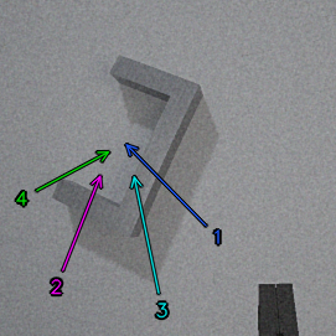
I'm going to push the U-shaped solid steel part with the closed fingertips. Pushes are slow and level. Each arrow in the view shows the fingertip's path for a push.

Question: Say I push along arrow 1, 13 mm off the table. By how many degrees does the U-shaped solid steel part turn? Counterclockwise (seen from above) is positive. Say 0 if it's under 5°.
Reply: -6
